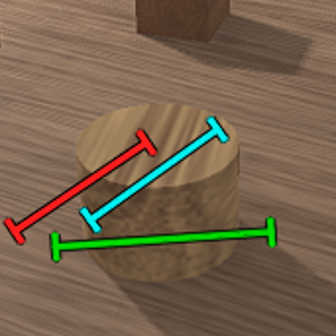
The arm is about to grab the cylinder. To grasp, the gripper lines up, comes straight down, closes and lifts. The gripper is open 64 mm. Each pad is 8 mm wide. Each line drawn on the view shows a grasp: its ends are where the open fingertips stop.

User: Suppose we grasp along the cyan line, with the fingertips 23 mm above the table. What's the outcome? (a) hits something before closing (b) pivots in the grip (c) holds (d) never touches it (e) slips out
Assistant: c
